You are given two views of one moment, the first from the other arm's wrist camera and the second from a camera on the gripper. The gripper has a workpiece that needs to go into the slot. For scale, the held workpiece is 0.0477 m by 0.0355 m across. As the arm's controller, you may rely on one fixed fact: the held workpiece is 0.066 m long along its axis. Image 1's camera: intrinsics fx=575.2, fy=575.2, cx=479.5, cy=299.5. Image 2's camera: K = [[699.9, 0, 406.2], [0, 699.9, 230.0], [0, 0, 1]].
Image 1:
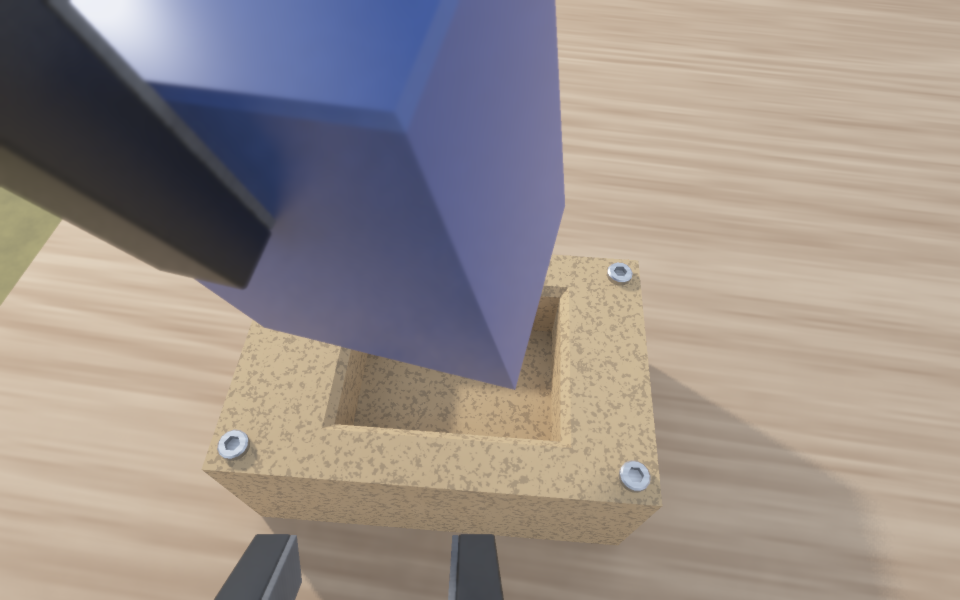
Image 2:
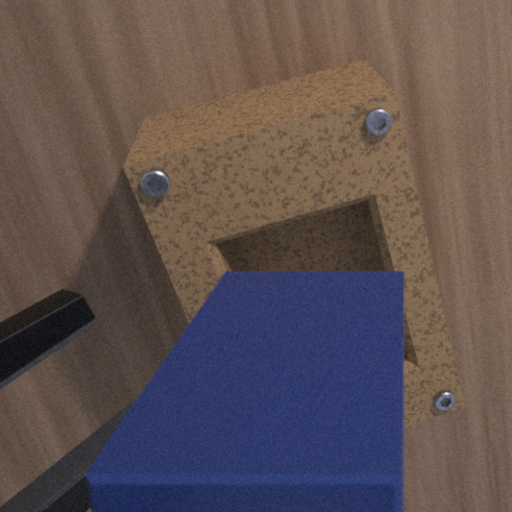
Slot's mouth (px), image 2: (320, 310)
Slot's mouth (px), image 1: (455, 352)
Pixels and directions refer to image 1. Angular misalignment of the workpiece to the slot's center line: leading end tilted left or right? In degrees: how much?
11° right
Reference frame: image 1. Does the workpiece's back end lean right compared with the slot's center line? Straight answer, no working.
No
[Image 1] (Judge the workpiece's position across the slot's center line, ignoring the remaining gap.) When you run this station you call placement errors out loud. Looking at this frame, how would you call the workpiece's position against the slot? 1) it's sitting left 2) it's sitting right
1
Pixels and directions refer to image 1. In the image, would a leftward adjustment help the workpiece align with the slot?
No
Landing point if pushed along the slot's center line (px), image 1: (427, 359)
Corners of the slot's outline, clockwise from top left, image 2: (215, 247), (369, 203), (410, 364), (276, 406)
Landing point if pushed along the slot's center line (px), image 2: (304, 292)
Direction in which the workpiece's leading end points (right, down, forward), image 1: [0.16, 0.39, 0.91]
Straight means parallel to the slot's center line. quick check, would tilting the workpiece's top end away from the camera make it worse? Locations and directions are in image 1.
no
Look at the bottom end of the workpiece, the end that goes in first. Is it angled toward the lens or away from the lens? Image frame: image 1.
away
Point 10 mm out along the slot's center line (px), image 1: (454, 331)
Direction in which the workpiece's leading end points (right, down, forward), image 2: [0.00, -0.30, 0.95]
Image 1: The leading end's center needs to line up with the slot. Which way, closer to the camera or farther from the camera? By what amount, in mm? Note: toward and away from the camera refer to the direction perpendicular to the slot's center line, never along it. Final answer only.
1 mm farther
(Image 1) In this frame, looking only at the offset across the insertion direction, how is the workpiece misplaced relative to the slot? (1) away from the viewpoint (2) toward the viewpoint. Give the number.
2
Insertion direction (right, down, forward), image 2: [-0.22, -0.40, 0.89]
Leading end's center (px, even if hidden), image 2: (319, 376)
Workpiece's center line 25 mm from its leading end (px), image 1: (370, 192)
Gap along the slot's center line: 36 mm
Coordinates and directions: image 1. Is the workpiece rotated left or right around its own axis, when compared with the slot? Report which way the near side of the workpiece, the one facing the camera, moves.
Left
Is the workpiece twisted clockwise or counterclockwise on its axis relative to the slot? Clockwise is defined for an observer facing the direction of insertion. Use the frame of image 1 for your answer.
Clockwise
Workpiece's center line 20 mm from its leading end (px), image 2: (306, 430)
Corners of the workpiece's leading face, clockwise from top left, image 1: (338, 174), (559, 210), (512, 385), (272, 326)
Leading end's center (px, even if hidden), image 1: (415, 268)
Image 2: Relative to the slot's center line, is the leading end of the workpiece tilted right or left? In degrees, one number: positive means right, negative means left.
12
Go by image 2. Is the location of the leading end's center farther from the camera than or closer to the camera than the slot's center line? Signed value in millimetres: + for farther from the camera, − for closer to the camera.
-6
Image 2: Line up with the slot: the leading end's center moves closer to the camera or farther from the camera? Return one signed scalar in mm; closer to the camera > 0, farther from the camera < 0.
-6
